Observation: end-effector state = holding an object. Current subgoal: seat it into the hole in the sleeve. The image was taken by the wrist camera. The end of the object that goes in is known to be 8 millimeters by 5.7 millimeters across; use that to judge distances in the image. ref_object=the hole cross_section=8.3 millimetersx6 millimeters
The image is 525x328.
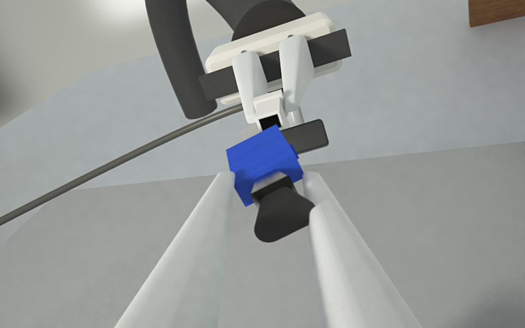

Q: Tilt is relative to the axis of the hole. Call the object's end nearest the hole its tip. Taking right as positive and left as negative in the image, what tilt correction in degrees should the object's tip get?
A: 11°
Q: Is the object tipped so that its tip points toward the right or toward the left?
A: Its tip points toward the left.
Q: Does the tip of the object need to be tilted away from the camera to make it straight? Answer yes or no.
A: no
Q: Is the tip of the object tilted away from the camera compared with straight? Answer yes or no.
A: yes
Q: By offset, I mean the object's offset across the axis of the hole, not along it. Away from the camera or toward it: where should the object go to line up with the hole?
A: Toward it
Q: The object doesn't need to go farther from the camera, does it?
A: No, it doesn't.
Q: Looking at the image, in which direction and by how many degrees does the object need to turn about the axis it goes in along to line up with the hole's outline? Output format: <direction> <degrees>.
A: clockwise 7
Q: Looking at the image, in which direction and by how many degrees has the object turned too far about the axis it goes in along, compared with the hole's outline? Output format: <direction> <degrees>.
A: counterclockwise 7
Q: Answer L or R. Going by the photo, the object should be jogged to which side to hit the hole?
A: R
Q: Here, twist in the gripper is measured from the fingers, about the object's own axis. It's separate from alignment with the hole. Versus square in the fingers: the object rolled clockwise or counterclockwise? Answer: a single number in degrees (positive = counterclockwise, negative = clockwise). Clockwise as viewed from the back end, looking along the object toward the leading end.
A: 25
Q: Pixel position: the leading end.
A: (250, 132)
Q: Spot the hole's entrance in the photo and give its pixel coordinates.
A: (270, 123)
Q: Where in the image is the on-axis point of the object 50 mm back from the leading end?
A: (270, 182)
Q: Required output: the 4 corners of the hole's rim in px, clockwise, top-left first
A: (259, 119), (277, 114), (280, 126), (263, 131)
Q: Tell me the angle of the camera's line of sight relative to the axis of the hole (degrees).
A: 22 degrees
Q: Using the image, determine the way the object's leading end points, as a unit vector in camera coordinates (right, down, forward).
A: [-0.16, -0.40, 0.90]
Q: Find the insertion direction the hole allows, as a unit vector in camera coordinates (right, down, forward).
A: [0.03, -0.47, 0.88]
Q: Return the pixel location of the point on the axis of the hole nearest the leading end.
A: (269, 128)
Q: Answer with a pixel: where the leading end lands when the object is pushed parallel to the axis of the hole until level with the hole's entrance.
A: (251, 126)
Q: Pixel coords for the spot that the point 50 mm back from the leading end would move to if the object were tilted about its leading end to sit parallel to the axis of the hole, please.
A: (240, 192)
